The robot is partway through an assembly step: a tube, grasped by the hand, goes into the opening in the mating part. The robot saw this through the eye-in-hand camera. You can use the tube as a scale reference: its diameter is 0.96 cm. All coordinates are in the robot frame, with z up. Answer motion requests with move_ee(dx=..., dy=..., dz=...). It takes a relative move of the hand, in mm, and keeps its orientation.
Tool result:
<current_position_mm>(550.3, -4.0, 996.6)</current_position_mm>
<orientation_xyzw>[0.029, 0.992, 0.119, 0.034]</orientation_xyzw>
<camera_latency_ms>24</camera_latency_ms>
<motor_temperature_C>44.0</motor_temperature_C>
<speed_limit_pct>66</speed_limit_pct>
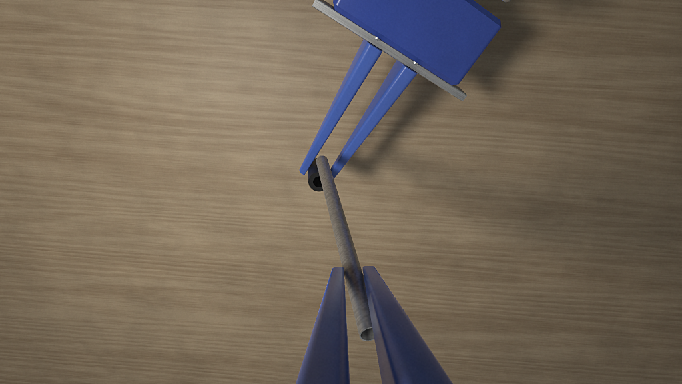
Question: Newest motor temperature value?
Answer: 44.0 C
